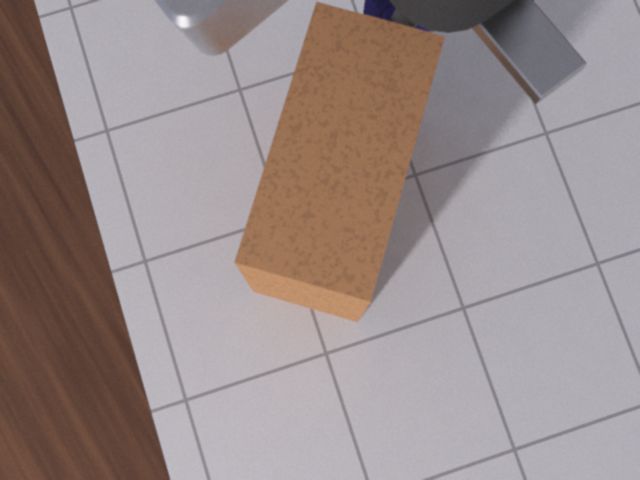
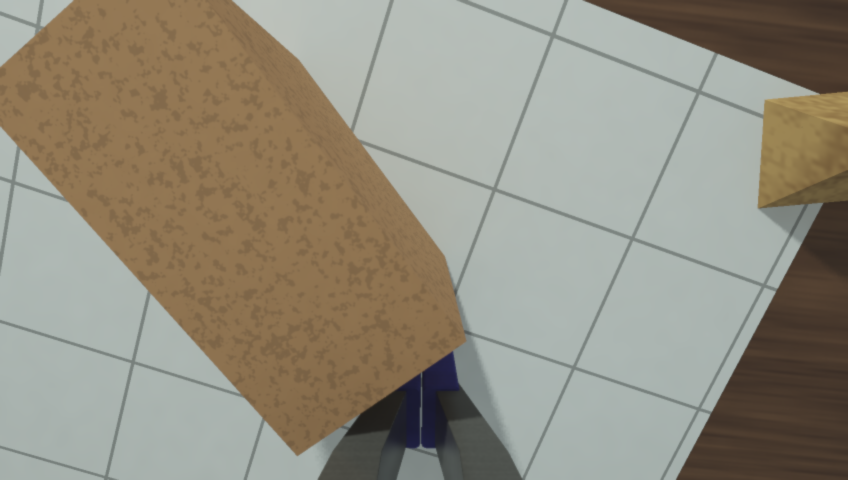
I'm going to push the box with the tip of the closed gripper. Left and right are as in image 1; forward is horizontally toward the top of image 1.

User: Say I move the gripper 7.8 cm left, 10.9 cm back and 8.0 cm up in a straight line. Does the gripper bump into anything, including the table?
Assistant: Yes
